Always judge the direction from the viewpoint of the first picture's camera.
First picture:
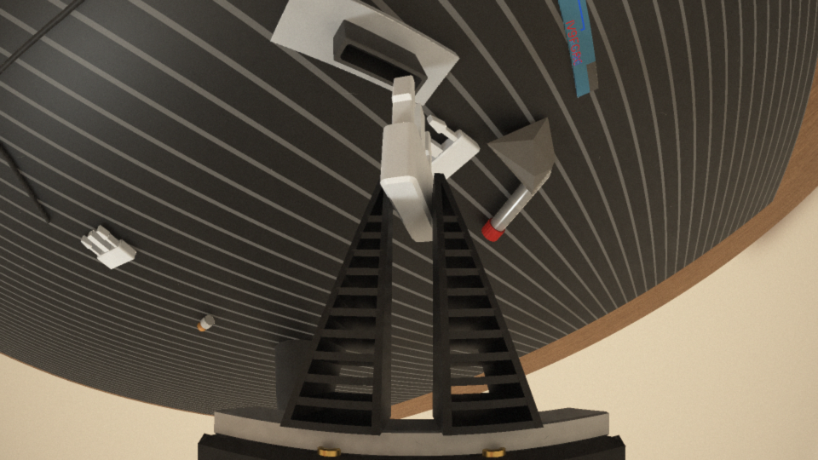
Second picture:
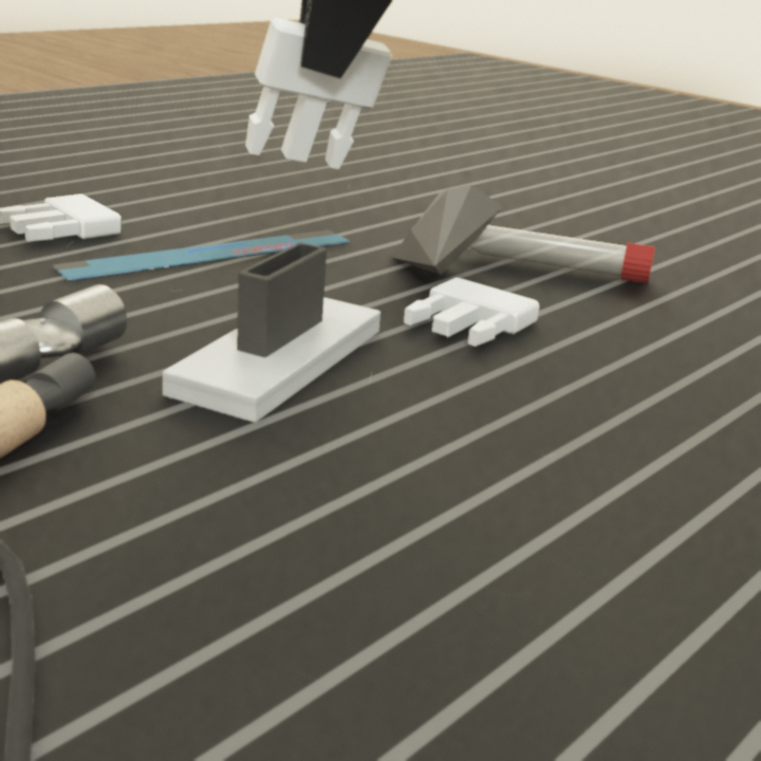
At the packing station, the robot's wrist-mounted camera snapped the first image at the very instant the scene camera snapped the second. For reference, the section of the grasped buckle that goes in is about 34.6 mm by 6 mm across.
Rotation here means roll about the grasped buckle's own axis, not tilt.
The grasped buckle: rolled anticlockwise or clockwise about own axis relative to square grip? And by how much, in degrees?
anticlockwise, 13°
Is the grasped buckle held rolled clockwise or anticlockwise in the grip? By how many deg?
anticlockwise, 13°
